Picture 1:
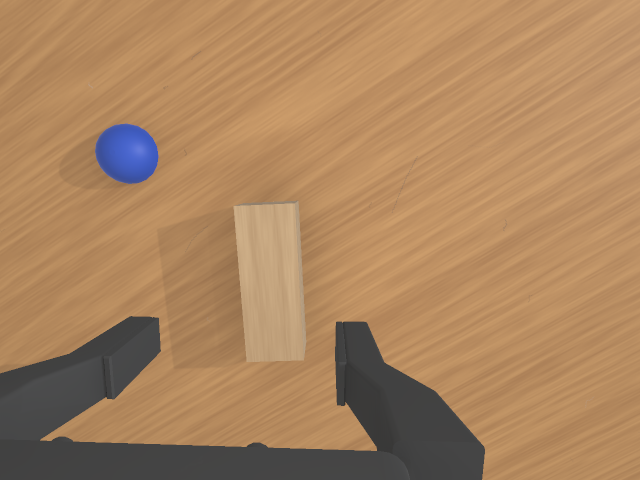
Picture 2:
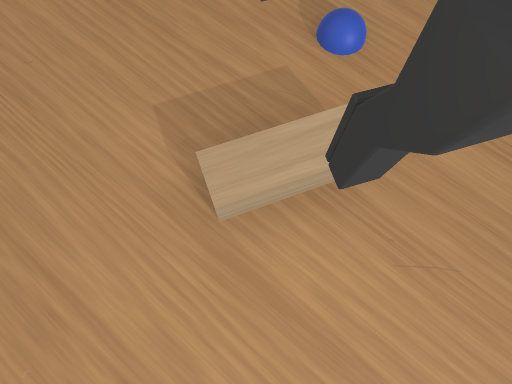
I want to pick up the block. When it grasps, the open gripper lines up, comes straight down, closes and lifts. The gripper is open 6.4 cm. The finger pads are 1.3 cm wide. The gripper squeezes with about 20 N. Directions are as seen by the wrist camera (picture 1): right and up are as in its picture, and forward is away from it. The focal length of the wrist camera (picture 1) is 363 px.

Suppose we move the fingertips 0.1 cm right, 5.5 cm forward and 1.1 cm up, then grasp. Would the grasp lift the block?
No

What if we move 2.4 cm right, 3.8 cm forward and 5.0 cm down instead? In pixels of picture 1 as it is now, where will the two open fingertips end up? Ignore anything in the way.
[247, 419] and [384, 423]
